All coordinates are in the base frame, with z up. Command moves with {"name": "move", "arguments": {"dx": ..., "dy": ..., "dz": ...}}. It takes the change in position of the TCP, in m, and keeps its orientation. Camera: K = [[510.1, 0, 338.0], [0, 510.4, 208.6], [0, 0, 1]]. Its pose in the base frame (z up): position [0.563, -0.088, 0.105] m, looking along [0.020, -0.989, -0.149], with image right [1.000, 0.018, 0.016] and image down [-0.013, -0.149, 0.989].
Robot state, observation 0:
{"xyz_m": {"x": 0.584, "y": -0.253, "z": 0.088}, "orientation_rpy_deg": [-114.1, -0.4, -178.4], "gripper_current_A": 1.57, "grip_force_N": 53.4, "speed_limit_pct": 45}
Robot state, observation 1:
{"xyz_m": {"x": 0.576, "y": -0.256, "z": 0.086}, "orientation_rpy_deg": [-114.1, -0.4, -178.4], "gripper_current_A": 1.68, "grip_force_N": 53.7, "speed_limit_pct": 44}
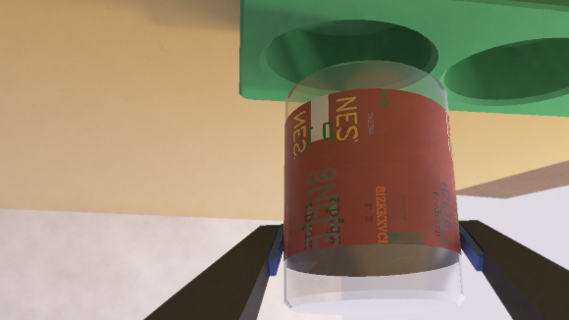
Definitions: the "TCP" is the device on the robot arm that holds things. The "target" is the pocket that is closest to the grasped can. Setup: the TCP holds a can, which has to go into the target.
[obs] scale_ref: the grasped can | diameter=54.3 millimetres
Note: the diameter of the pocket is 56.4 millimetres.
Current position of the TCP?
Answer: {"x": 0.576, "y": -0.256, "z": 0.086}
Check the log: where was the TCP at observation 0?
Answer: {"x": 0.584, "y": -0.253, "z": 0.088}
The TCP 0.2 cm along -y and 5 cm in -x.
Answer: {"name": "move", "arguments": {"dx": -0.050, "dy": -0.002, "dz": 0.000}}
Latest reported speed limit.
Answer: 44%
